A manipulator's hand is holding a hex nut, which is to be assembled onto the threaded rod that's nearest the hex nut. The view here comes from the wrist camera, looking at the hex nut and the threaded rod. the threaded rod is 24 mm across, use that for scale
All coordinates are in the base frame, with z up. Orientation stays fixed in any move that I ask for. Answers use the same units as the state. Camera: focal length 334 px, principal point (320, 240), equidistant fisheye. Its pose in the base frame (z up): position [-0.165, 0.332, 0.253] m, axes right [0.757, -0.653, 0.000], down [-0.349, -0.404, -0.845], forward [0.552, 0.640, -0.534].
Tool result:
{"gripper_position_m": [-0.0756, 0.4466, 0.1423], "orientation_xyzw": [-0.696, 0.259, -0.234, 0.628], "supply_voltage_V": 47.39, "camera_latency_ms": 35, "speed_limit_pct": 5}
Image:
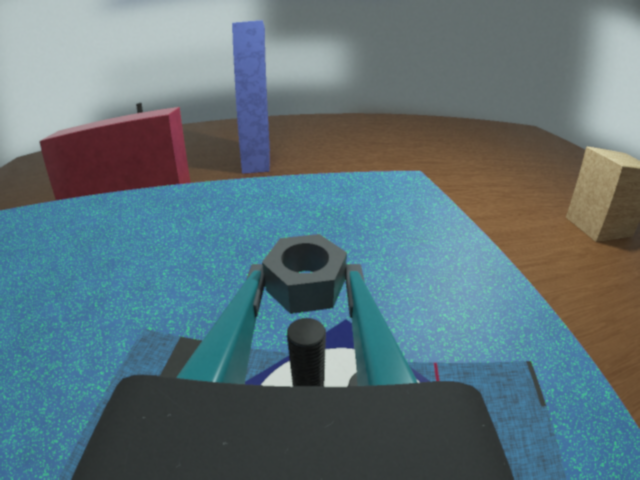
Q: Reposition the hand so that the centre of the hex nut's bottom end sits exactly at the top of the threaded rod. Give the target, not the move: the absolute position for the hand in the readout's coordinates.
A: [-0.0796, 0.4428, 0.1120]
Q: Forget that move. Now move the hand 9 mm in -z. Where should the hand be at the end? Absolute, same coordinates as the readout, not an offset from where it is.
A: [-0.0756, 0.4466, 0.1333]
